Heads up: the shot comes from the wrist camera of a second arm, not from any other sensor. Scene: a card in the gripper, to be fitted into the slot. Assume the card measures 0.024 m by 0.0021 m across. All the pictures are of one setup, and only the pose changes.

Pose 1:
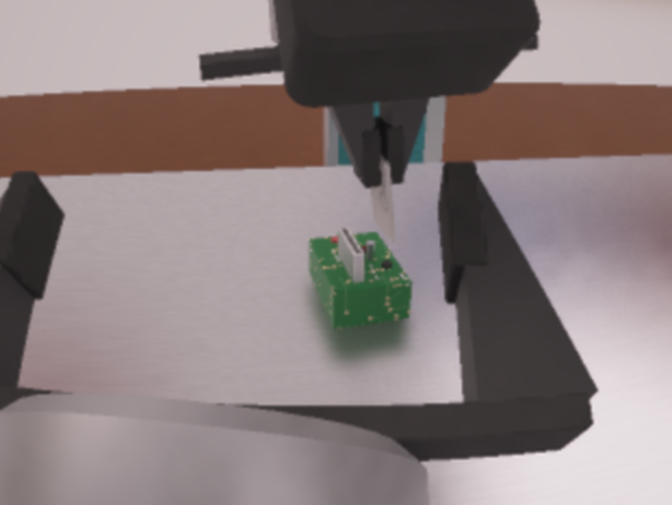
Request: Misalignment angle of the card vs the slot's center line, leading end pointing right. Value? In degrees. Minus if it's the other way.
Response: 7.4

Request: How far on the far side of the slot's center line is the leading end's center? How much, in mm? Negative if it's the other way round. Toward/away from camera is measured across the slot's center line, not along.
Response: -23.5

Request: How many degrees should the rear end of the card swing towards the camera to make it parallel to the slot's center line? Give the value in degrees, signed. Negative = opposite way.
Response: 0.7

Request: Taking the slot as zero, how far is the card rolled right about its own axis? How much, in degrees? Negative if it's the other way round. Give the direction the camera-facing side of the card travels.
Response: -1.0

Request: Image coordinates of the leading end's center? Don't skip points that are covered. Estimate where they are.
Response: (384, 230)

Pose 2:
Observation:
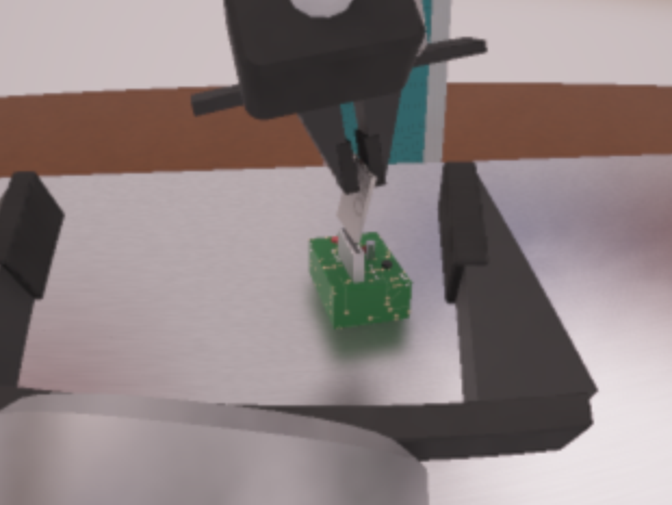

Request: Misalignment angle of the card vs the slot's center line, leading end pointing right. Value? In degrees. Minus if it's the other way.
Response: -11.4

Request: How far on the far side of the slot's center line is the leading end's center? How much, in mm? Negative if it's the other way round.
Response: 4.6

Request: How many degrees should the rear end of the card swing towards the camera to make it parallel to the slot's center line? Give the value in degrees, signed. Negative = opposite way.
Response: -2.1

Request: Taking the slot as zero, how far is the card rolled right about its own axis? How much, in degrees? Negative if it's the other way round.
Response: 6.1

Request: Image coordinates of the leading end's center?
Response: (347, 229)

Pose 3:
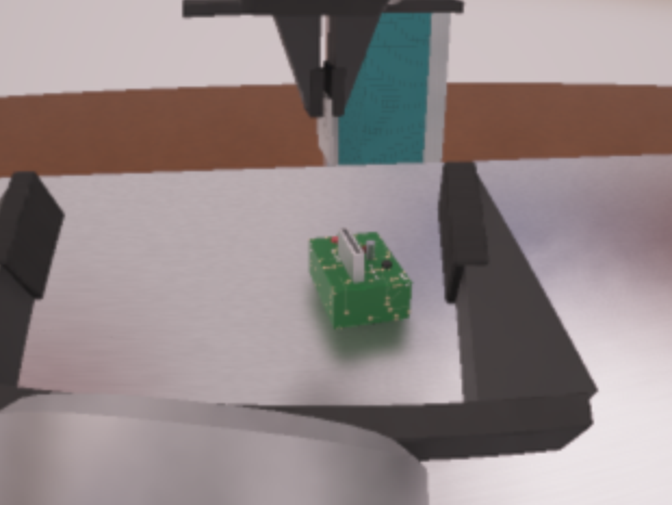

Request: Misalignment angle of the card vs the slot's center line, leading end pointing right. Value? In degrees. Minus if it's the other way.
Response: 3.4

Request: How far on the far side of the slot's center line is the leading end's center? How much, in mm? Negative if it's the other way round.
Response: 32.8

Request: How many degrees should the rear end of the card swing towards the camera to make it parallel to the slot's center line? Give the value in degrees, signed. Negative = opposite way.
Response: -5.8

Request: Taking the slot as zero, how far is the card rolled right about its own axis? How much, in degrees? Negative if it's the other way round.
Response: 0.0

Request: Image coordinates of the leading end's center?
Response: (326, 155)

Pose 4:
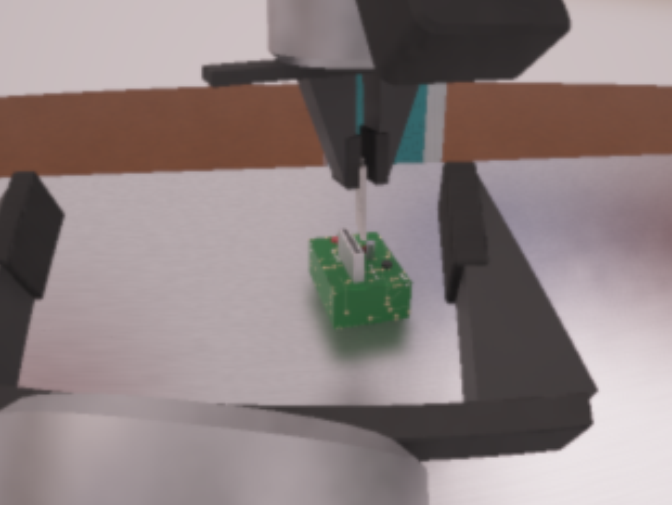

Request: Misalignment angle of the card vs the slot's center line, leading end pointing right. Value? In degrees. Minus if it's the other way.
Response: 1.7

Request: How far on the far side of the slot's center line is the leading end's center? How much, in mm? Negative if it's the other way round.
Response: -2.4

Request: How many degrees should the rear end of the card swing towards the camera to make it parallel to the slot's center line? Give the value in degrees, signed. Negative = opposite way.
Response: 3.0

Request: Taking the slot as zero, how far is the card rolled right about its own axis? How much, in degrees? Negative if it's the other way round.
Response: -10.1

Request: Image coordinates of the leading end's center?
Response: (360, 229)

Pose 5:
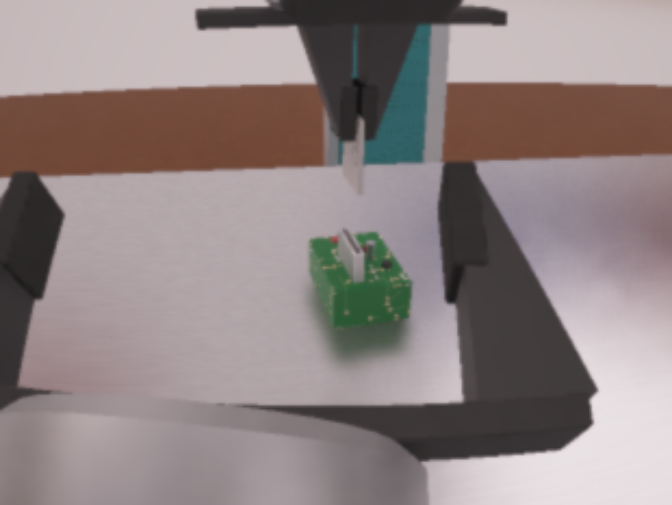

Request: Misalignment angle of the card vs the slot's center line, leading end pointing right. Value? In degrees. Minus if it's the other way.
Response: 0.0

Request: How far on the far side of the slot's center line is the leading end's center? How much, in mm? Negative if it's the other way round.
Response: 0.0

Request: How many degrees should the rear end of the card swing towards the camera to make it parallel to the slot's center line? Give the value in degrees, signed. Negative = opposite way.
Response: 0.0

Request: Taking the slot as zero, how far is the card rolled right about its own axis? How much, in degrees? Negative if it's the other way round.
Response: 0.0

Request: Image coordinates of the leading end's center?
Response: (352, 184)

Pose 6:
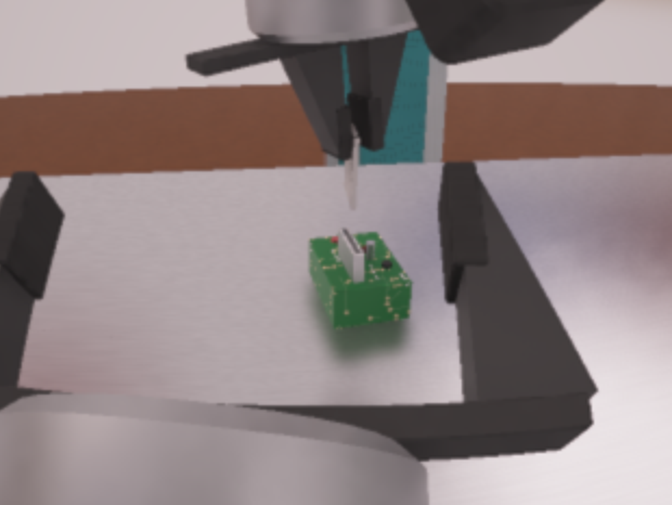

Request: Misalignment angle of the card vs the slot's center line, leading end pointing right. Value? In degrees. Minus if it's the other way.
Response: -1.3

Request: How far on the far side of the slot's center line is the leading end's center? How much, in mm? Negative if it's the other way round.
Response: 3.2

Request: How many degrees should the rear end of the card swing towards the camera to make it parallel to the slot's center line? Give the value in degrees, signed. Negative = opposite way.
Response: -2.4

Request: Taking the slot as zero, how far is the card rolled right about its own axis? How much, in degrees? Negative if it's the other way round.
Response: -7.6

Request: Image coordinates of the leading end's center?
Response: (349, 197)

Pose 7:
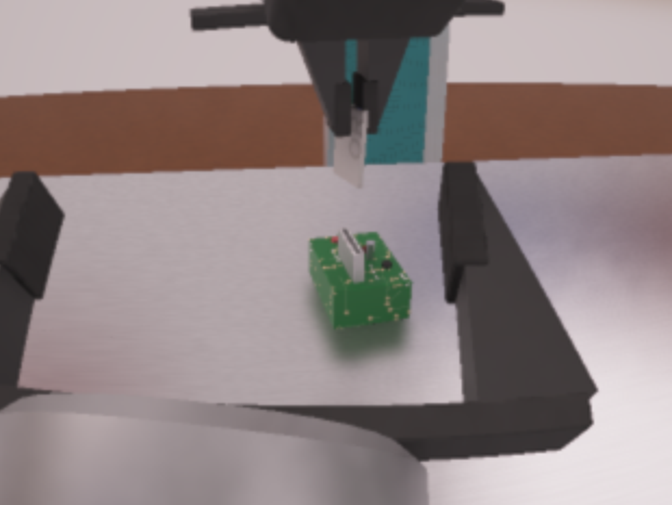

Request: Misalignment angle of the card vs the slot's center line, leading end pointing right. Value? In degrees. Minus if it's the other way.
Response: -2.6

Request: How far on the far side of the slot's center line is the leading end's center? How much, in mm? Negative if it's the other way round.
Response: -1.2

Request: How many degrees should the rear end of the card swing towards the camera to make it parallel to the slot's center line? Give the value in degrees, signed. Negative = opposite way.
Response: 5.4

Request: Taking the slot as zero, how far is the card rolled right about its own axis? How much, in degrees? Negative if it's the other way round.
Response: 10.9

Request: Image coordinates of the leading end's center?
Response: (347, 180)

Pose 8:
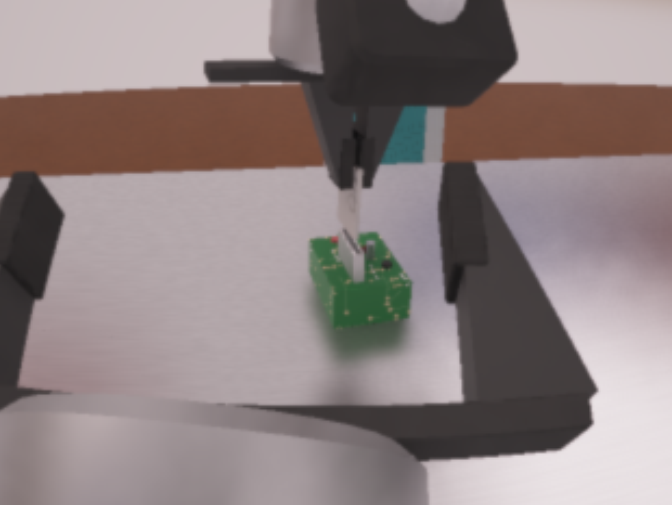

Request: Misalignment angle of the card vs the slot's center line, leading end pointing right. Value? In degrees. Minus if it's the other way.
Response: -2.1

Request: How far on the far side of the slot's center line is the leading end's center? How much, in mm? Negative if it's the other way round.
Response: 6.8

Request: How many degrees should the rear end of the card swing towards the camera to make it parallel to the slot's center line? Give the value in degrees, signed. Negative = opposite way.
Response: 2.0

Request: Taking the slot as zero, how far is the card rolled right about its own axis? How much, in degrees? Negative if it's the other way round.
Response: 3.4

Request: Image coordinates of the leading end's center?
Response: (347, 228)
